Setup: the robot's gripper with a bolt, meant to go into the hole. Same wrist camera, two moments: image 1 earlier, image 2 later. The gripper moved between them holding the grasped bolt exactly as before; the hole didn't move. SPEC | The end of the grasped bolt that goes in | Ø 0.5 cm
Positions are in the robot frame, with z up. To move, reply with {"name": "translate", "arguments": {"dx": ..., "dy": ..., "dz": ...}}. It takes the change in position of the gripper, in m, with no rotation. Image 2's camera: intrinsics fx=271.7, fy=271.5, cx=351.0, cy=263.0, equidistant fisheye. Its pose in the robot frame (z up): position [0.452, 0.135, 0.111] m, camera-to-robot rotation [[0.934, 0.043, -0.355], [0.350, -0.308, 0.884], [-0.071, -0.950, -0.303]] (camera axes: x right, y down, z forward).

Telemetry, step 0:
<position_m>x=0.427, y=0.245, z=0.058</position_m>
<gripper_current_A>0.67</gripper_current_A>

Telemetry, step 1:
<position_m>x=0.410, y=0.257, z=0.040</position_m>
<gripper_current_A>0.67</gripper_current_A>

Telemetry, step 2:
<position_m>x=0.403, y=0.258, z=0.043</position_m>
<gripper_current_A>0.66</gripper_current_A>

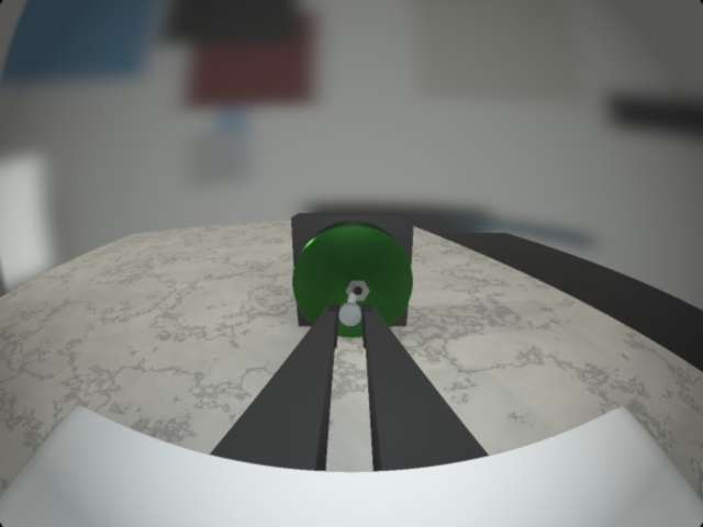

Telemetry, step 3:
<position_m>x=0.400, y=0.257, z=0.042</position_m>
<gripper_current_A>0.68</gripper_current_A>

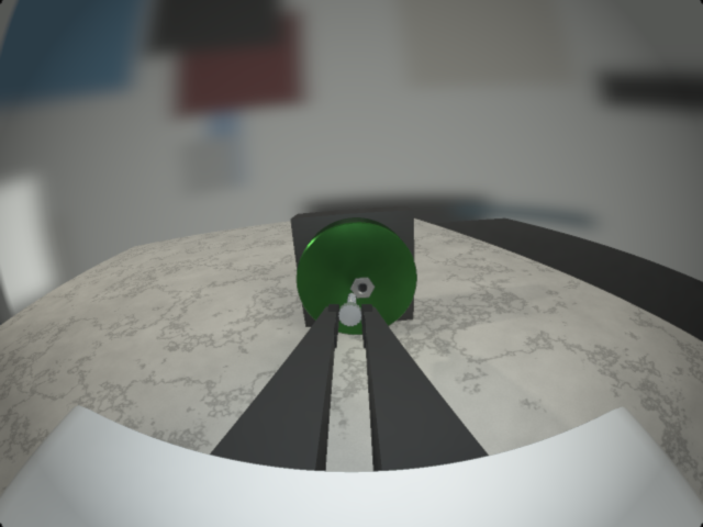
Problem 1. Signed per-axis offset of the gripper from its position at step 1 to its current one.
x=-0.010, y=0.000, z=0.002

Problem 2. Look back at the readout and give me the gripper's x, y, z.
x=0.400, y=0.257, z=0.042
